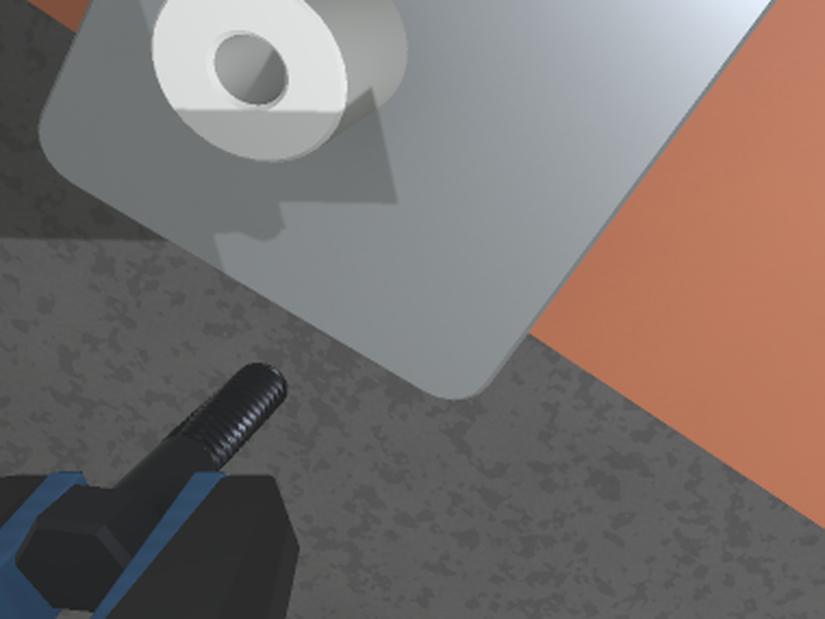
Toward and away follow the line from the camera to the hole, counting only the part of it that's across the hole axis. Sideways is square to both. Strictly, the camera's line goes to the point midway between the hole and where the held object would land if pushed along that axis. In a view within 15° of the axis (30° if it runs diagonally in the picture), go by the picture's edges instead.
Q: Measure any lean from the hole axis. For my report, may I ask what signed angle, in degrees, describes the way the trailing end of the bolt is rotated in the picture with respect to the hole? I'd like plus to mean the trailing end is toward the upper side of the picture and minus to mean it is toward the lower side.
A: +2°
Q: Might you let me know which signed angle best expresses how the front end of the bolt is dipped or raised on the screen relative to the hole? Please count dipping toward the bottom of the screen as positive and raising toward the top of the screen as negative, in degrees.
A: +2°
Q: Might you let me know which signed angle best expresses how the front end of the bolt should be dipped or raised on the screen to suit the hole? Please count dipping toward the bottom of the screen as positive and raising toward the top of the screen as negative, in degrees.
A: -2°
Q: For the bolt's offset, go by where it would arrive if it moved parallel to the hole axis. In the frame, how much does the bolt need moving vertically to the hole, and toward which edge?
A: 23.0 mm, toward the top edge
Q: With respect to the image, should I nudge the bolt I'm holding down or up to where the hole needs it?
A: up
